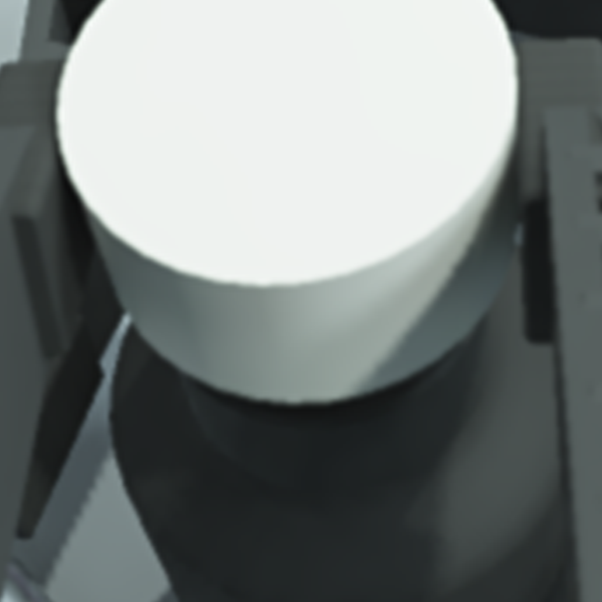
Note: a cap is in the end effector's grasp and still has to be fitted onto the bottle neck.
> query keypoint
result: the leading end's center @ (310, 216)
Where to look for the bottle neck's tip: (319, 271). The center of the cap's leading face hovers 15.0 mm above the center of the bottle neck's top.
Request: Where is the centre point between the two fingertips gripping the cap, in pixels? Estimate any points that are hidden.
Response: (303, 121)
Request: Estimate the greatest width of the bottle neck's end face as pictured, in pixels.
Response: 319
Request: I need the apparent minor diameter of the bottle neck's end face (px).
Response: 278
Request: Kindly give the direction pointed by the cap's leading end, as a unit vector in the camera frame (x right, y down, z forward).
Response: [0.11, 0.60, 0.79]
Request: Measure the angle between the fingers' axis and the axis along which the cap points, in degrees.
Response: 71
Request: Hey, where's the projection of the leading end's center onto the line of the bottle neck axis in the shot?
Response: (302, 193)
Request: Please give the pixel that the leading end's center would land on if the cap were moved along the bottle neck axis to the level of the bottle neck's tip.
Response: (327, 294)
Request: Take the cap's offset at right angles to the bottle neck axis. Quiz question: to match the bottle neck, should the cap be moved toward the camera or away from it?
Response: Away from it
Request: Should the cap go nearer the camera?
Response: No
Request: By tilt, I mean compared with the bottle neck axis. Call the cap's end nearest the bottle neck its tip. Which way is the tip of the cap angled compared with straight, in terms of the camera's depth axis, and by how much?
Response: Toward the camera, 2°
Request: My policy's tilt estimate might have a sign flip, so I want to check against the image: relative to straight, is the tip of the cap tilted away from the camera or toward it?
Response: The tip is tilted toward the camera.
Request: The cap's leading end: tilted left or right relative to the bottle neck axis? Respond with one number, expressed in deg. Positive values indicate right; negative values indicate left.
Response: 0
